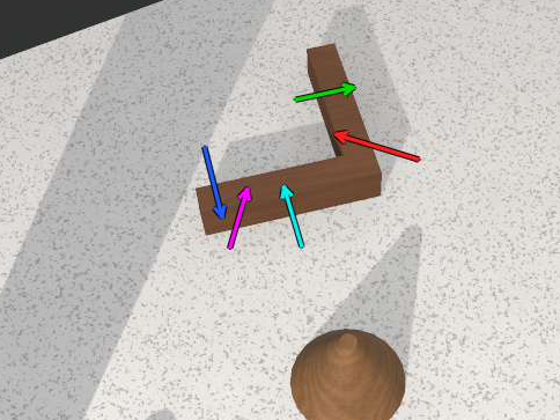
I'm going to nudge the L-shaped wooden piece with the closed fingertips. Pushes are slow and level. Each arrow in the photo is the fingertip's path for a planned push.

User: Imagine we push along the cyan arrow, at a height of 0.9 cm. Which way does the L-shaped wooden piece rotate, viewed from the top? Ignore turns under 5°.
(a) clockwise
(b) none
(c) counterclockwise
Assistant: a
